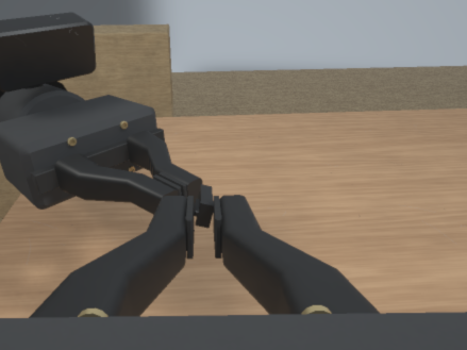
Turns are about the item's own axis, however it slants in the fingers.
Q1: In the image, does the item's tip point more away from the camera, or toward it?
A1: Away
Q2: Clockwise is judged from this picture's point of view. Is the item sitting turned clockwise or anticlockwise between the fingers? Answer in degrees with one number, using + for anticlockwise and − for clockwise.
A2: -14
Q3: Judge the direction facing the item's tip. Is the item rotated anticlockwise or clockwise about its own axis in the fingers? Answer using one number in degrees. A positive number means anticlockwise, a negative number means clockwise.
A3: 14
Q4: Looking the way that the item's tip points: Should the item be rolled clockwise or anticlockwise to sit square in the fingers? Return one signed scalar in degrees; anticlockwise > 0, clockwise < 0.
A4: 14
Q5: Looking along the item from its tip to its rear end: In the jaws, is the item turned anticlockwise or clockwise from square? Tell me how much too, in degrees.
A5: 14° anticlockwise
